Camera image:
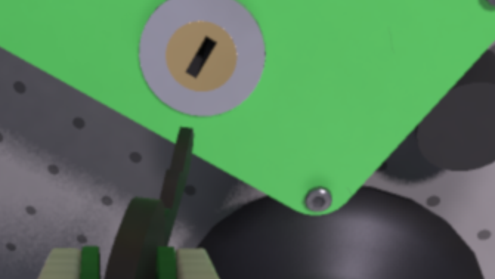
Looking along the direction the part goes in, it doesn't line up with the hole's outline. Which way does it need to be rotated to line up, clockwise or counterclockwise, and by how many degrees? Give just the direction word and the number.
clockwise 25
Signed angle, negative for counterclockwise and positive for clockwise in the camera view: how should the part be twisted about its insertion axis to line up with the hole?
25°
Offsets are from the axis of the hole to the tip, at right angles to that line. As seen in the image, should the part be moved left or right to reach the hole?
Left
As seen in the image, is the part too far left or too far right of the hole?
Too far right
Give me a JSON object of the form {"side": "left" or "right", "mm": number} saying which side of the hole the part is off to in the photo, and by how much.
{"side": "right", "mm": 2.1}
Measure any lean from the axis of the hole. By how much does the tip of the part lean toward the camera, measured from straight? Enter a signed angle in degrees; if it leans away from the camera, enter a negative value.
-3°
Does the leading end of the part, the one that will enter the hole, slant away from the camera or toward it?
away
